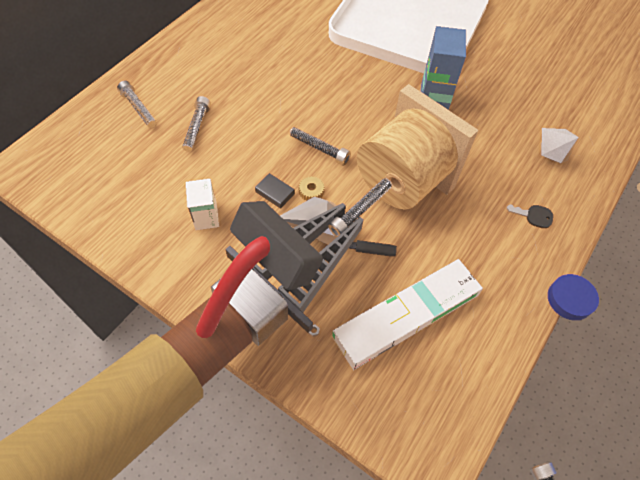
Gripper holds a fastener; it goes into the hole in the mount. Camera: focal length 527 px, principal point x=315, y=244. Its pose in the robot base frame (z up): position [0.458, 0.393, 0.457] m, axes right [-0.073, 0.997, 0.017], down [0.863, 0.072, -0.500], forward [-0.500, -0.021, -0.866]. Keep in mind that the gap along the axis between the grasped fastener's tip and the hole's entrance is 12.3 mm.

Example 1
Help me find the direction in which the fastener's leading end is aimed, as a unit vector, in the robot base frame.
[-0.76, 0.65, 0.08]

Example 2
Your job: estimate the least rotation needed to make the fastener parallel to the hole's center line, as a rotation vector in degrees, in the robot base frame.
[-3, -3, 0]

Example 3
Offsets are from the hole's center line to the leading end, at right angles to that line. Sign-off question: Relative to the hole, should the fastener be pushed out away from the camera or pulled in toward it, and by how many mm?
Out away from the camera, 11.9 mm

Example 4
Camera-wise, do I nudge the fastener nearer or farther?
farther

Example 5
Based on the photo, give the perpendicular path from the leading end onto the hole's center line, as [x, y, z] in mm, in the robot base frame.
[0.7, 0.8, -13.2]

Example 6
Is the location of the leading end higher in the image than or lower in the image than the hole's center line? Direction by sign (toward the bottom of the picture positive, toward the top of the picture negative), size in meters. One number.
-0.0057

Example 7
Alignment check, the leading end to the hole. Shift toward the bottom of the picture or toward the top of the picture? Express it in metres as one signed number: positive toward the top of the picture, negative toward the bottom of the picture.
-0.0057
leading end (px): x=387, y=182
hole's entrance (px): x=394, y=184
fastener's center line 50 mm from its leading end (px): x=352, y=215
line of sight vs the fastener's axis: 62°
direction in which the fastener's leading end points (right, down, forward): [0.70, -0.64, 0.30]
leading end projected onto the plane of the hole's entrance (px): x=395, y=175
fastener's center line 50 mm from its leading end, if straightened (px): x=352, y=213
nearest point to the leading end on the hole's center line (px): x=386, y=191
